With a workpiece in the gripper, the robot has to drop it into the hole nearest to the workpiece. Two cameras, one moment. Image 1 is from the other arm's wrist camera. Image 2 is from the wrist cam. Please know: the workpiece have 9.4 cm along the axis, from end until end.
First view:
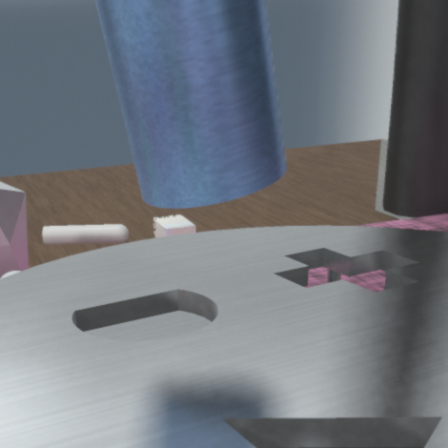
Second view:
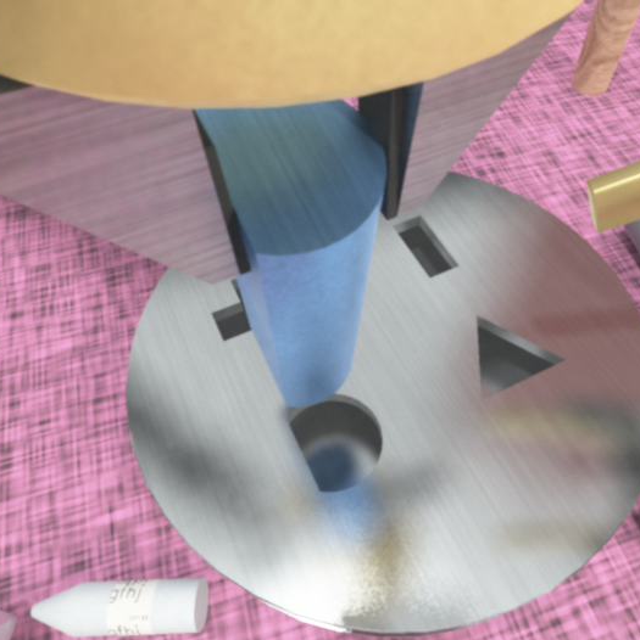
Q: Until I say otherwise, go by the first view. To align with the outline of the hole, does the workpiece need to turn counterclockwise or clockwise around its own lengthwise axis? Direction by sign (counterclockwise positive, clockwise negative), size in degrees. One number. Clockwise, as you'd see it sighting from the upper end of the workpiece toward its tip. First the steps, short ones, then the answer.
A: Across its tip, its midline runs from (149,204) to (273,157)
Matched to the hole, that would run from (149,204) to (273,157)
So it's rolled about 0°
Final answer: 0
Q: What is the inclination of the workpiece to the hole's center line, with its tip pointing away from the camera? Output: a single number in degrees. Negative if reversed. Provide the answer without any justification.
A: 5
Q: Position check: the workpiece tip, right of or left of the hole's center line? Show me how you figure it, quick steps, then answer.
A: Tip at (213,180), hole at (145,311)
Gap along the axis ≈ 31.3 mm
Pushed straight in, it lands at (214,296)
Its miss has a component of 70.1 px right
Scale that way ≈ 3.73 px/mm
Offset = 70.1 / 3.73 = 18.8 mm
Final answer: right
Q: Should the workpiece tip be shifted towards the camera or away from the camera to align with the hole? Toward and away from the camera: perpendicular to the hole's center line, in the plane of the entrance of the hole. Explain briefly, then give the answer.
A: The first view: tip at (213,180), hole at (145,311)
The second view: tip at (297,353), hole at (330,440)
Let g be the gap along the axis, d the offset away from the first view's camera, and s the offset to the right in the first view
s ≈ 18.8 mm
In the first view it looks 32.3 mm out along the axis: 0.93 g + 0.36 d - 0.02 s = 32.3
In the second view it looks -5.9 mm across the axis (right is positive): -0.98 d + 0.2 s = -5.9
Solving: g = 31.3 mm, d = 9.9 mm
Final answer: towards
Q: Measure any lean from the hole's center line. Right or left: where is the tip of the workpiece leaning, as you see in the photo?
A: right
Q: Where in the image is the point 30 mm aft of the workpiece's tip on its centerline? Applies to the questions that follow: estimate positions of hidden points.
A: (190,55)
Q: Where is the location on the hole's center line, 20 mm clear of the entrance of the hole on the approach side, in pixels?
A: (140,237)
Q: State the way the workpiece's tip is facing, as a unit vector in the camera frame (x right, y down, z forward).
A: [0.22, 0.84, 0.50]
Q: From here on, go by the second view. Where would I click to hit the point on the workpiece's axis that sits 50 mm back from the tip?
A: (291,282)
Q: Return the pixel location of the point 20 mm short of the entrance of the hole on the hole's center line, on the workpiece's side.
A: (326,418)
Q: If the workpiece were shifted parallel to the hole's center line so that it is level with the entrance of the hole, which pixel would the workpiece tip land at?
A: (307,394)
